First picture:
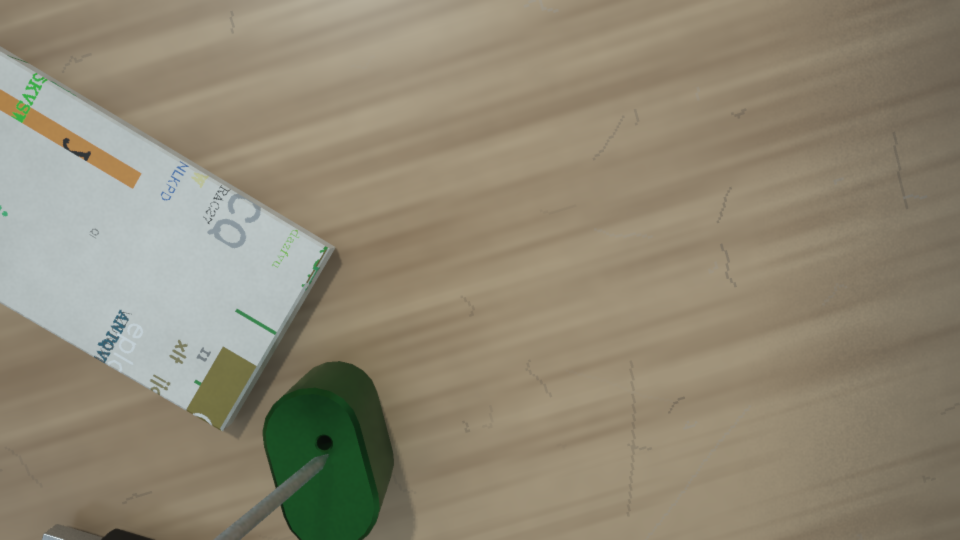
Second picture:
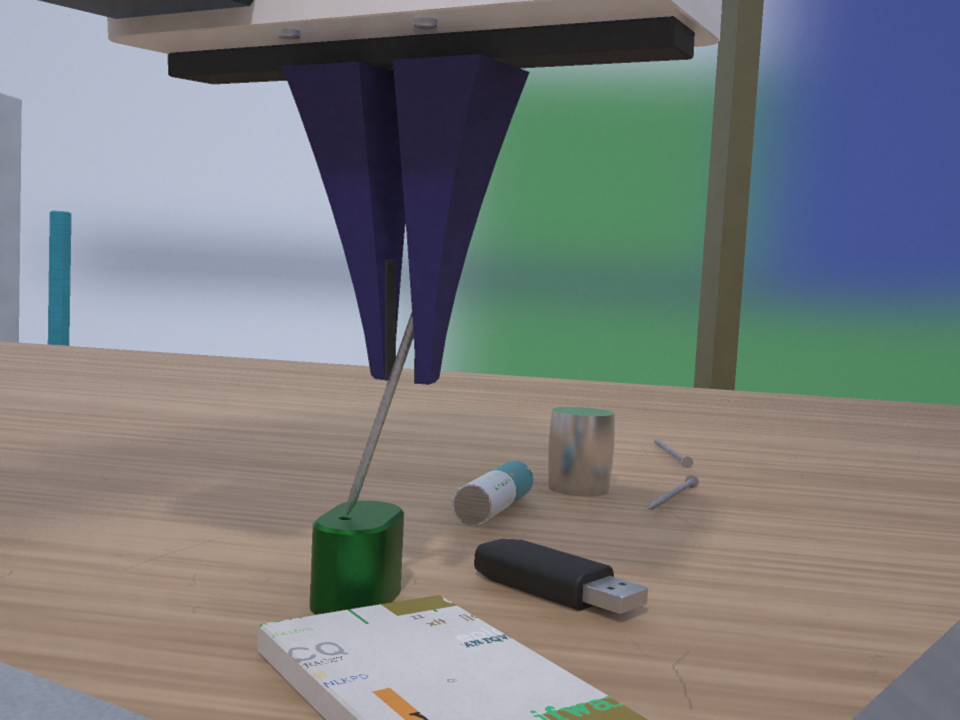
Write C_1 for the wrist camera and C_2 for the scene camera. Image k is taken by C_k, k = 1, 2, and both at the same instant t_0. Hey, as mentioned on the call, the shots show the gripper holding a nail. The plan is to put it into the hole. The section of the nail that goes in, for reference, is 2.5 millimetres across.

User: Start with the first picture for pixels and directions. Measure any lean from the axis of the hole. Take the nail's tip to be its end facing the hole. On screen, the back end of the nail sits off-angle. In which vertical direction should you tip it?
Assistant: Up

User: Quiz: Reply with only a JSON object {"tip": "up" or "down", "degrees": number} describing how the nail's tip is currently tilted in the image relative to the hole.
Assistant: {"tip": "up", "degrees": 3}

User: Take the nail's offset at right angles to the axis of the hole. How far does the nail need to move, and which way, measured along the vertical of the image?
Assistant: 2 mm toward the top

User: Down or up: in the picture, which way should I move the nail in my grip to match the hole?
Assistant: up

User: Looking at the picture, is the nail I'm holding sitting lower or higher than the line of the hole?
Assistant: lower

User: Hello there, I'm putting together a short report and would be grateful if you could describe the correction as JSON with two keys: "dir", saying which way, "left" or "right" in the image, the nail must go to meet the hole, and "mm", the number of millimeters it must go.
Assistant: {"dir": "left", "mm": 1}

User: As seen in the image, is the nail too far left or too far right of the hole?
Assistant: Too far right

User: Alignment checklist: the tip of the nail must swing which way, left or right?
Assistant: left
